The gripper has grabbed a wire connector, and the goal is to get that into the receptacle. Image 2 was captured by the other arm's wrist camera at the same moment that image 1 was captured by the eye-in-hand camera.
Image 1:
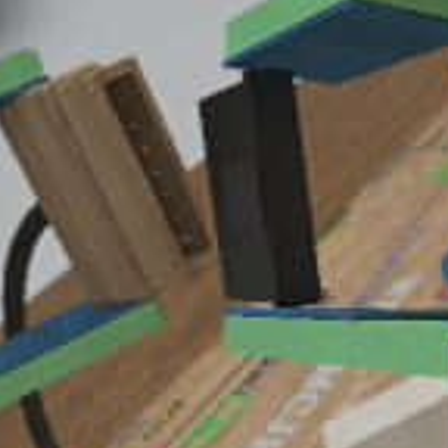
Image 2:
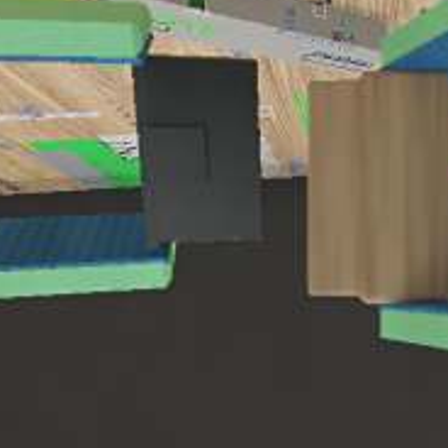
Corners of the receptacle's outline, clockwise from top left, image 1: [101, 83], [131, 70], [214, 248], [188, 267]
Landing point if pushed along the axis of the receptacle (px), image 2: [317, 149]
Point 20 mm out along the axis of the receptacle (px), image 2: [209, 191]
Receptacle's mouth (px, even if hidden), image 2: [316, 191]
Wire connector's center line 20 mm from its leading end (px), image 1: [285, 189]
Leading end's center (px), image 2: [258, 150]
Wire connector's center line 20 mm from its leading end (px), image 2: [141, 150]

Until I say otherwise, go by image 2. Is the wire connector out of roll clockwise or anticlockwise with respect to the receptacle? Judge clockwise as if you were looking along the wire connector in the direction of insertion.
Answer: Clockwise

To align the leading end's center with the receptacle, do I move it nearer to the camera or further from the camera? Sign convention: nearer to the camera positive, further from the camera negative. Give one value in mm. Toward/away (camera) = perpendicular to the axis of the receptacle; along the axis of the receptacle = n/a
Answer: +2.1

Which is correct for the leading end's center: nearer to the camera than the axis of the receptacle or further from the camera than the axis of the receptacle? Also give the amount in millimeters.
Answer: Further, 2.1 mm
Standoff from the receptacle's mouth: 11.0 mm
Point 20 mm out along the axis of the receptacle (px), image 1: [247, 144]
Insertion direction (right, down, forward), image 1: [-0.76, 0.11, 0.64]
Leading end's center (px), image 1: [229, 198]

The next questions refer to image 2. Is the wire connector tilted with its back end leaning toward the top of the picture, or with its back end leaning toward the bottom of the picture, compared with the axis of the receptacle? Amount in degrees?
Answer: 0°
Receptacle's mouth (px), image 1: [160, 170]

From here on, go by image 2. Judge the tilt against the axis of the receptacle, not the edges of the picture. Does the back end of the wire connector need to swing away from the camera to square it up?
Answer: Yes

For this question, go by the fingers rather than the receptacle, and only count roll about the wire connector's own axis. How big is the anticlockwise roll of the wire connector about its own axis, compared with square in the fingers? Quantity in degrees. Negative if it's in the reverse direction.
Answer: +10
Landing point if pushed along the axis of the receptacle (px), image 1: [183, 210]

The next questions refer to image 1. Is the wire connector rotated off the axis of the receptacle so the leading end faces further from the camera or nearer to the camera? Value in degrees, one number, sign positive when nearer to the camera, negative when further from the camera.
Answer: -24

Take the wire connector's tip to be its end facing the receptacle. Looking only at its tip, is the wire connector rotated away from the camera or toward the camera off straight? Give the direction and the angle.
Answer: Away from the camera, 24°

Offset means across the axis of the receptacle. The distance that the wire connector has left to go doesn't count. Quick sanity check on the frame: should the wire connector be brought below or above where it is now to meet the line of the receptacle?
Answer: Above
